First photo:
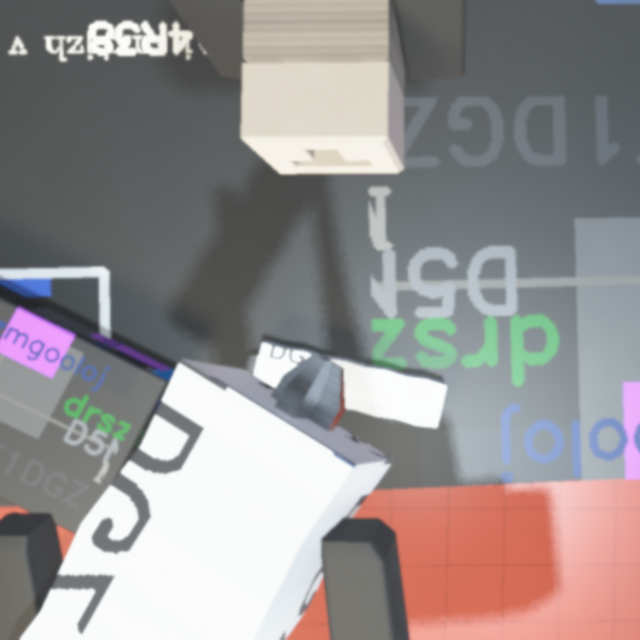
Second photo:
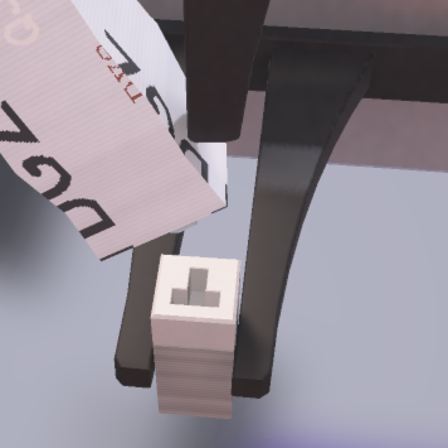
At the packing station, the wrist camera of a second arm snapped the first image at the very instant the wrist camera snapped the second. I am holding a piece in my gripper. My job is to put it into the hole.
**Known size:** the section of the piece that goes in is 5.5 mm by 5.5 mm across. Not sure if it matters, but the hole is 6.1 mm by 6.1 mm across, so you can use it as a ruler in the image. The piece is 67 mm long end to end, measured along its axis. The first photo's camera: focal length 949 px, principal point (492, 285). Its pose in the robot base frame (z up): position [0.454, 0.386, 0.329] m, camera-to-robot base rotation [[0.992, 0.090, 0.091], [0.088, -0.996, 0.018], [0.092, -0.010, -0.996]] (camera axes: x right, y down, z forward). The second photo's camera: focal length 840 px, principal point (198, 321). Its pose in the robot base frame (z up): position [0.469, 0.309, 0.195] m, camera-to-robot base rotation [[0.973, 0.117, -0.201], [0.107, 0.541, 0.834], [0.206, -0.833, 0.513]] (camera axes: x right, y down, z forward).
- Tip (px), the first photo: (326, 359)
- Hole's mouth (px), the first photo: (328, 159)
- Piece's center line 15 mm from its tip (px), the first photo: (228, 525)
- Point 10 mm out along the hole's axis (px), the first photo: (326, 287)
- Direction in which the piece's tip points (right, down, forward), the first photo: [0.50, -0.86, 0.08]
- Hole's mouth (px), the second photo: (197, 286)
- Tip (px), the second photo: (187, 221)
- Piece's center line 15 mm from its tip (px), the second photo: (109, 124)
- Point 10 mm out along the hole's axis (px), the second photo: (196, 232)
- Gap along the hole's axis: 15 mm
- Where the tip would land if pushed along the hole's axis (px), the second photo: (190, 306)
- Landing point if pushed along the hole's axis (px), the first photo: (329, 168)
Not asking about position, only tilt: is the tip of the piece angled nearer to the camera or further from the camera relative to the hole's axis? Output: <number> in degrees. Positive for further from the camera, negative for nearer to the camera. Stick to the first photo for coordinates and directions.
-6.3
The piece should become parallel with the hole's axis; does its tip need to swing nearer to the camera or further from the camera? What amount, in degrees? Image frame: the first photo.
6.3° further
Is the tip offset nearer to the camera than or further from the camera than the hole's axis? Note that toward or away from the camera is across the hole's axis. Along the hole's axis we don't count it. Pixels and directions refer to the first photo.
Further
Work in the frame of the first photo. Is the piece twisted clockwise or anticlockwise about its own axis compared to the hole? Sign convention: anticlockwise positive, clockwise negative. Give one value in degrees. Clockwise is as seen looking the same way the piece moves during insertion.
+6.2
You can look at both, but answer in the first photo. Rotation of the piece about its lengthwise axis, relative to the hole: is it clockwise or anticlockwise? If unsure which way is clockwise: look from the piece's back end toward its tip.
Anticlockwise
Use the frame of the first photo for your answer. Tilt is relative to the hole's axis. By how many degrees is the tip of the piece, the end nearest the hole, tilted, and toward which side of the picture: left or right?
29.6° to the right
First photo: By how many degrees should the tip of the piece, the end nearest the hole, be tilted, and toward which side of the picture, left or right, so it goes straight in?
29.6° to the left
